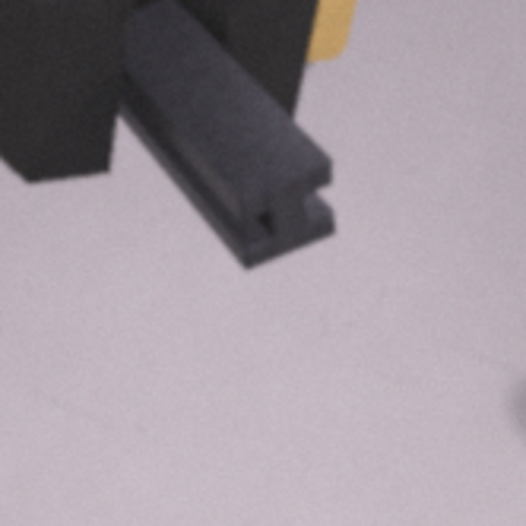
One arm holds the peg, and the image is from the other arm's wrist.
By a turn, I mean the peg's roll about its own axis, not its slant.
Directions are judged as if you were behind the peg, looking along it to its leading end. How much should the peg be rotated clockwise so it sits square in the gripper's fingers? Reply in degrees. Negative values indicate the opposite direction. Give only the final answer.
-16.7
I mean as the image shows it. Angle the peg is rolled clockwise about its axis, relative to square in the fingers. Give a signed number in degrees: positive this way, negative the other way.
-16.7
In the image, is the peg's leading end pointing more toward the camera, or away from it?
toward
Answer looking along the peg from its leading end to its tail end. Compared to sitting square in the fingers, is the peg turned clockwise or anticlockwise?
anticlockwise
